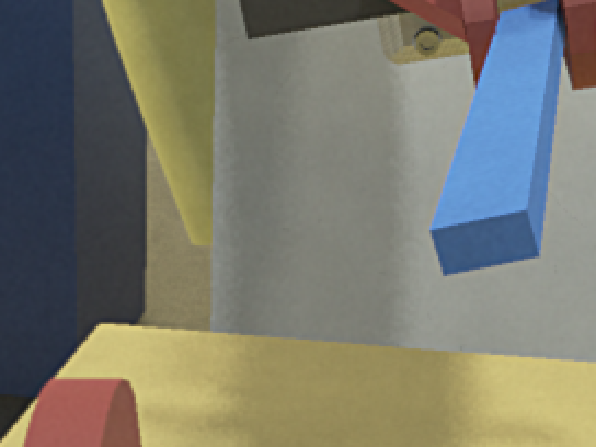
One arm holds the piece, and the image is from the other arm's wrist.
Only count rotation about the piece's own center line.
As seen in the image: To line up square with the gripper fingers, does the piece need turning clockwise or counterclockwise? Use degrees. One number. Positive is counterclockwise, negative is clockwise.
-7
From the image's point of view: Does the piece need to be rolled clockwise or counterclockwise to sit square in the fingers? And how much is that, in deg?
7 degrees clockwise
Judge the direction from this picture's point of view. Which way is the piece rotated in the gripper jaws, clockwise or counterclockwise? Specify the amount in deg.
7 degrees counterclockwise
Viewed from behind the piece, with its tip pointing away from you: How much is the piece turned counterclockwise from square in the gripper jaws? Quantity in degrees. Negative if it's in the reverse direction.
-7
